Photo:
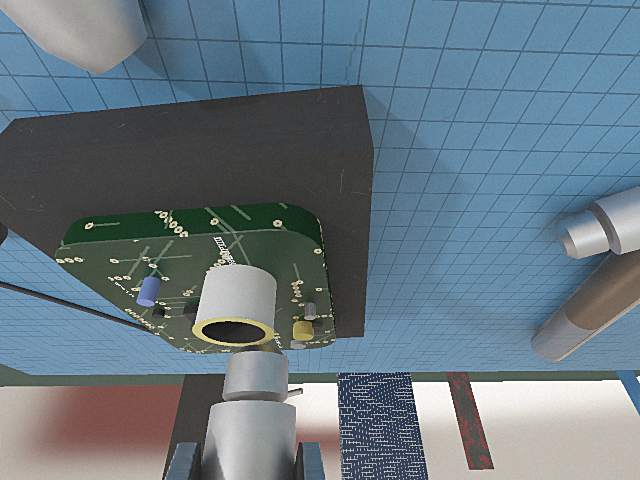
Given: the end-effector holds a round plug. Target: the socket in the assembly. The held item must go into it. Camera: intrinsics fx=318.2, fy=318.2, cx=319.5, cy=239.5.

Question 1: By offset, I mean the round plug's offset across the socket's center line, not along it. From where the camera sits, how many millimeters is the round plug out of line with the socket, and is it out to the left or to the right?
7.2 mm, to the right
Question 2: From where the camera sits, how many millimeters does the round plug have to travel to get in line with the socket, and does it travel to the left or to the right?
7.2 mm, to the left
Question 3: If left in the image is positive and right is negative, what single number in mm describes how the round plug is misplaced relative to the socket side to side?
-7.2 mm
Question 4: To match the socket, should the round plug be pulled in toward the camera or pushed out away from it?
Pulled in
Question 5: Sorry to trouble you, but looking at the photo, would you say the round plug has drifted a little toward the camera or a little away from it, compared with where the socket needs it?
away
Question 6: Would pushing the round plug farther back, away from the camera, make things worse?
Yes
